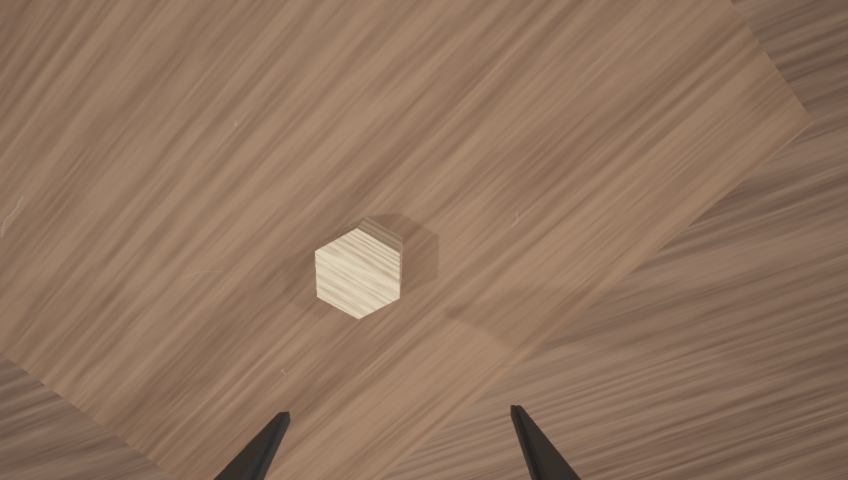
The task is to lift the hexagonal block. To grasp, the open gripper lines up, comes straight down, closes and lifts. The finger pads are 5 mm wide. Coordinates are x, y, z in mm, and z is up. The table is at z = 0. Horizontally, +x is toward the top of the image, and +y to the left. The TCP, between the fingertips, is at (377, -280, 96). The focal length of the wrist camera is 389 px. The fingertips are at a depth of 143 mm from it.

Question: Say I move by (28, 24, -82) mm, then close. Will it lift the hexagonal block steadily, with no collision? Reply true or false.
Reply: true

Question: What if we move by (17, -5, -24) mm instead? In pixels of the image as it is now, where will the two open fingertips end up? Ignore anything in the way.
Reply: (317, 342) and (510, 336)

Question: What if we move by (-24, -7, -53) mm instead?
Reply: (341, 385) and (497, 381)

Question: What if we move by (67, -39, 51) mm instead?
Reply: (374, 300) and (779, 289)

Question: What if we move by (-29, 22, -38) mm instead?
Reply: (275, 412) and (443, 407)
